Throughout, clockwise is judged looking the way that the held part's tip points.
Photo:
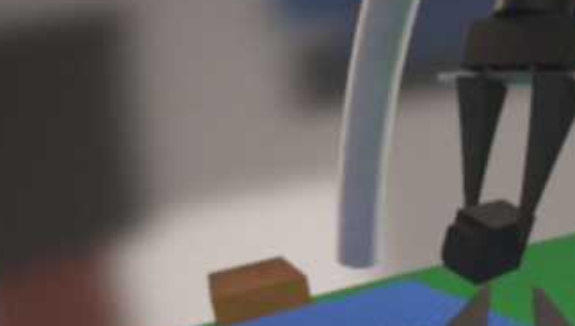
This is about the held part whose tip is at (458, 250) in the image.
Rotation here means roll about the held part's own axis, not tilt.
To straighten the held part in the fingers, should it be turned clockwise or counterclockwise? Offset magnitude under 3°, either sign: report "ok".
Clockwise

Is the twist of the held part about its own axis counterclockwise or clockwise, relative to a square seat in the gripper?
Counterclockwise
